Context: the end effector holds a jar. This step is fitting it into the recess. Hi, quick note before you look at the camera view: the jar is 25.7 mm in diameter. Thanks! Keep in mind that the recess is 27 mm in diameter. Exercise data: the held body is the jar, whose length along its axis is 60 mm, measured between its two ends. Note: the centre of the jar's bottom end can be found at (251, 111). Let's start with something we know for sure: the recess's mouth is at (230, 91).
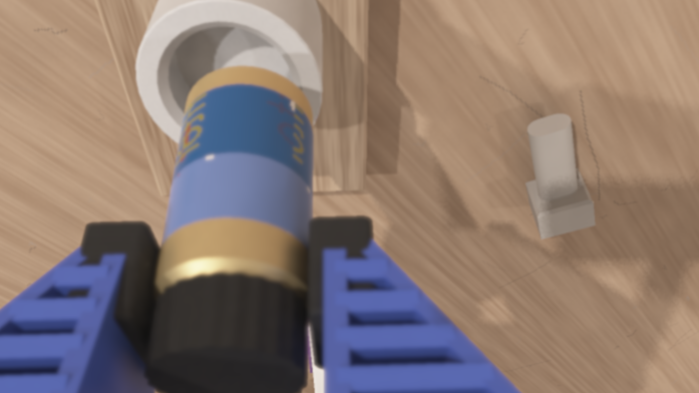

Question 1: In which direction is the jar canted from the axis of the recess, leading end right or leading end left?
left

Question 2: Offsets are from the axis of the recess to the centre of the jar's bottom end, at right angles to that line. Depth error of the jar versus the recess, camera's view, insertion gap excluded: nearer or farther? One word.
nearer

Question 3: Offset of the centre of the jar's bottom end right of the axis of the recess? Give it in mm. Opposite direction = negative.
5

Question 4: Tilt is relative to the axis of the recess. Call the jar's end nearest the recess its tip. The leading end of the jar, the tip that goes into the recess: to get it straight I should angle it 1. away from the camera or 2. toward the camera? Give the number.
1
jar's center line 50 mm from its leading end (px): (232, 325)
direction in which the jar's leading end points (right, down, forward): [-0.03, -0.84, 0.54]
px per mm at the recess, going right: 4.8
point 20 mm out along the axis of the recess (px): (220, 148)
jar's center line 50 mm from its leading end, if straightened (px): (225, 300)
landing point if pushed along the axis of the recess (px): (254, 89)
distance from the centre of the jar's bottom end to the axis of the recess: 5 mm
